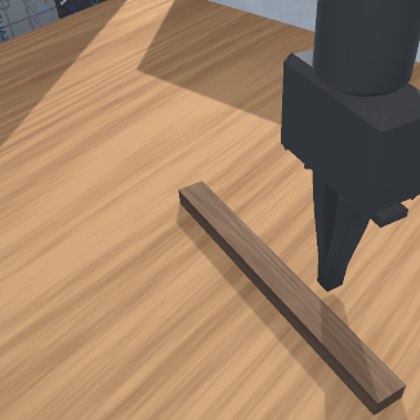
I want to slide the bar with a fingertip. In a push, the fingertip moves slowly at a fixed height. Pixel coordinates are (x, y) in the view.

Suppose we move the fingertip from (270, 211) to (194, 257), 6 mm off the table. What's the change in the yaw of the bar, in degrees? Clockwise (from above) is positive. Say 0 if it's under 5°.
-24

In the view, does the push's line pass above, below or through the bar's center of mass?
Above it

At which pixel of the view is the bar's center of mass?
(273, 278)

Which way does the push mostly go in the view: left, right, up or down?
left
